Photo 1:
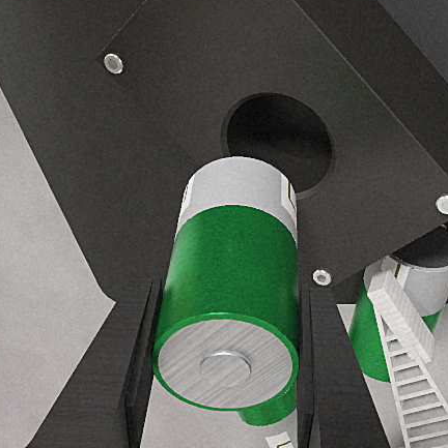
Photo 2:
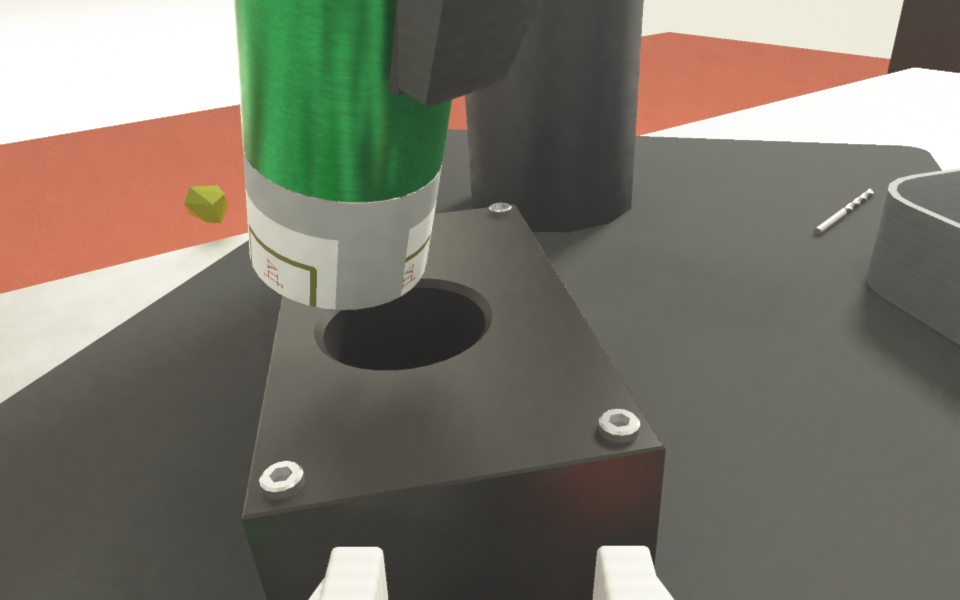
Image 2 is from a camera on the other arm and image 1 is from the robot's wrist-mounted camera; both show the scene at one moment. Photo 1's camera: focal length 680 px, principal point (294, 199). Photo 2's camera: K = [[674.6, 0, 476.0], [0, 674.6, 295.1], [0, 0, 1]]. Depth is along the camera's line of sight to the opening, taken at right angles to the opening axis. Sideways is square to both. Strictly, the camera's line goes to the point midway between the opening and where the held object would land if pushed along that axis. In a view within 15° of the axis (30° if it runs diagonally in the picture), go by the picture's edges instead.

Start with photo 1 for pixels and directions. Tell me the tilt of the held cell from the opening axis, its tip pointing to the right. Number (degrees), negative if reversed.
-17.0

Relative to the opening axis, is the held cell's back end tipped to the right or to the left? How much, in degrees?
right, 17.0 deg

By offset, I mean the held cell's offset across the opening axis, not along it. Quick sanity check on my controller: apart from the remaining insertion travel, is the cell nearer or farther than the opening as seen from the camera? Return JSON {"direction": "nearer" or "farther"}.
{"direction": "farther"}
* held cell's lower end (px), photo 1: (240, 203)
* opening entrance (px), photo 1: (276, 148)
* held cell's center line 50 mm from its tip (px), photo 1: (228, 329)
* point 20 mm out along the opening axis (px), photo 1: (253, 181)
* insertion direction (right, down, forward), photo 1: [0.30, -0.53, 0.80]
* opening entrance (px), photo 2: (403, 319)
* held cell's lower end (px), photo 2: (340, 251)
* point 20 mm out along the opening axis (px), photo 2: (392, 231)
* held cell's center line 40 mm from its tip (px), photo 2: (350, 47)
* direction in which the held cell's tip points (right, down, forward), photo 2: [-0.17, 0.74, 0.65]
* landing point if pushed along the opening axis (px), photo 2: (354, 333)
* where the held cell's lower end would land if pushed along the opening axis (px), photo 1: (261, 172)
